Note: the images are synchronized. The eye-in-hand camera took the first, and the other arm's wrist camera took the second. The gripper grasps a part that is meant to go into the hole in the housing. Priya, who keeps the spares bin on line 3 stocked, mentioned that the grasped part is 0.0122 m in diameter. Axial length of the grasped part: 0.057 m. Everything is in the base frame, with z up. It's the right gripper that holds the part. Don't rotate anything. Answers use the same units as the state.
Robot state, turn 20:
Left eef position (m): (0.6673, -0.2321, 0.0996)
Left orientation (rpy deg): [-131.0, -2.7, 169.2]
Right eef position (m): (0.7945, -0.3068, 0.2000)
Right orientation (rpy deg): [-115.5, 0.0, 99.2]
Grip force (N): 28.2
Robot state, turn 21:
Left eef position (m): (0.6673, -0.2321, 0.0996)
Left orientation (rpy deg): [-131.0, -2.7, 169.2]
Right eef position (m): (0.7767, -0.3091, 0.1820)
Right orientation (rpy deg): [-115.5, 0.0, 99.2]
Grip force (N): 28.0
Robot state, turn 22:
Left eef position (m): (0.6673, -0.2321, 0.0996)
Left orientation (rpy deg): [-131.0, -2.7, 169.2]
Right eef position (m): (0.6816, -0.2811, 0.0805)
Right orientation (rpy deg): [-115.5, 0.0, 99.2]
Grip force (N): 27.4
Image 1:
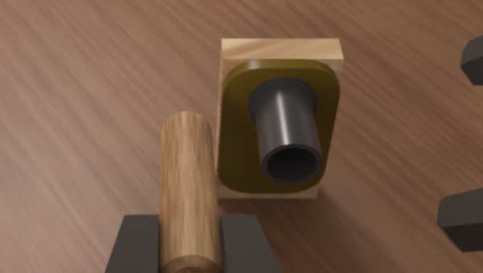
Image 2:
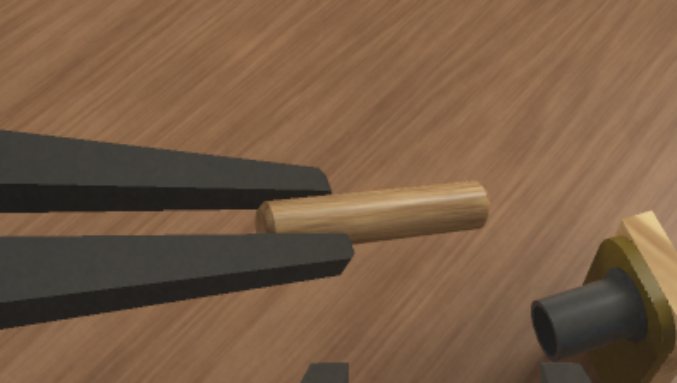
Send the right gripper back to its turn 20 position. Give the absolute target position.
(0.7945, -0.3068, 0.2000)
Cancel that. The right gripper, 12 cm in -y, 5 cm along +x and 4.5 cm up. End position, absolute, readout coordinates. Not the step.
(0.7316, -0.4011, 0.1255)
